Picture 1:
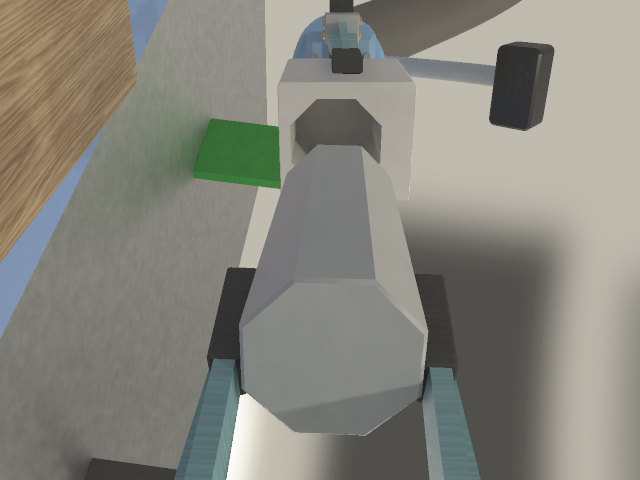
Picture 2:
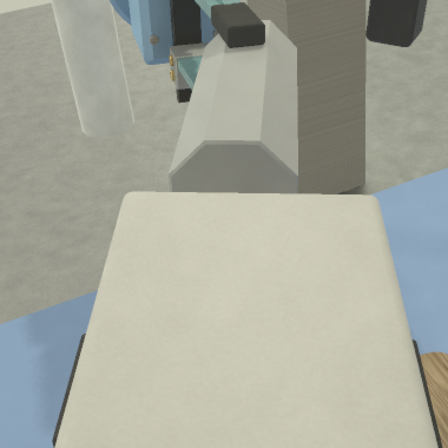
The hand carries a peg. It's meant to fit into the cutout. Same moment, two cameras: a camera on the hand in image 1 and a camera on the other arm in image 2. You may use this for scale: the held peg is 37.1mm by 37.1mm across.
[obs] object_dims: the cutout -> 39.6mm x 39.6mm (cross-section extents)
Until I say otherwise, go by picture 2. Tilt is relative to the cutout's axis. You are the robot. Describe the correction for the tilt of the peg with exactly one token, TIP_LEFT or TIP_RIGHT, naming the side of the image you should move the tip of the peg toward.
TIP_RIGHT
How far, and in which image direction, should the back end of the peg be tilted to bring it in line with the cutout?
2° to the left
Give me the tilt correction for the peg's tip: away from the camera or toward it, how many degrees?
Away from the camera, 2°
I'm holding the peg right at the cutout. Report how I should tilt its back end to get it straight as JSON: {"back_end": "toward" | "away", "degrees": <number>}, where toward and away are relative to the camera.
{"back_end": "toward", "degrees": 2}
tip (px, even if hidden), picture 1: (337, 194)
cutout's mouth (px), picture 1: (335, 144)
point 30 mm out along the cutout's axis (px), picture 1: (336, 165)
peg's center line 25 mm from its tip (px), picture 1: (336, 218)
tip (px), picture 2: (233, 199)
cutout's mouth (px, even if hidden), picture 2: (247, 314)
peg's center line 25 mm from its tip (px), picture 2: (238, 159)
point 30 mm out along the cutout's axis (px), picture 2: (249, 239)
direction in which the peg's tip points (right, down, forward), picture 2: [-0.07, 0.61, -0.79]
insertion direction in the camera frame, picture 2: [-0.03, 0.64, -0.77]
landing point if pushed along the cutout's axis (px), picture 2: (227, 313)
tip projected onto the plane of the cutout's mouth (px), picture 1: (335, 154)
